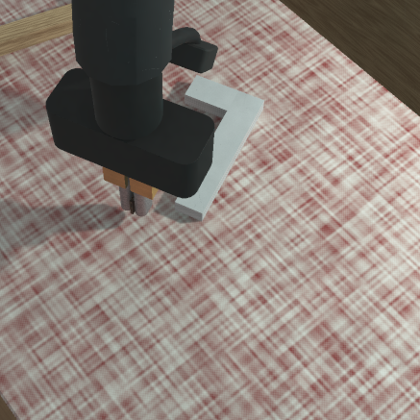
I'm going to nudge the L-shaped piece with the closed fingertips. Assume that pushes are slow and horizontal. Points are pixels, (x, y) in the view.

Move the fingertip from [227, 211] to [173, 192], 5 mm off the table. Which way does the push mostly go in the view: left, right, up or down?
left

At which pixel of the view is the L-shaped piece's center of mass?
[218, 139]

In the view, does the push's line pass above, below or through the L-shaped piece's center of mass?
Below it

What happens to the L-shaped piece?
It slides, and turns clockwise by about 25° (seen from above).
